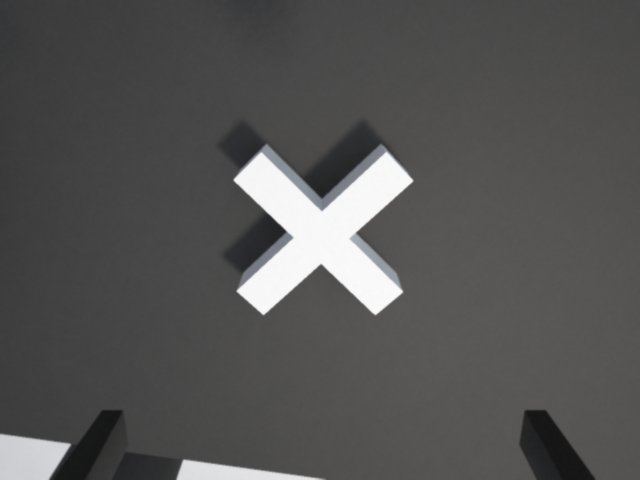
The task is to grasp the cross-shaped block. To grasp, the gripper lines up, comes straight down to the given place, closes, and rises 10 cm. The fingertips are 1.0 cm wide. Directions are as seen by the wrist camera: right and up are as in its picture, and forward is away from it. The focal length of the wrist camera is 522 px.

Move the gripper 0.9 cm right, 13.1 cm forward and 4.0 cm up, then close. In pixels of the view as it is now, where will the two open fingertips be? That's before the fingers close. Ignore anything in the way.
[245, 247] and [436, 247]

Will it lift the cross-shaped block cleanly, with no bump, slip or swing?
Yes.
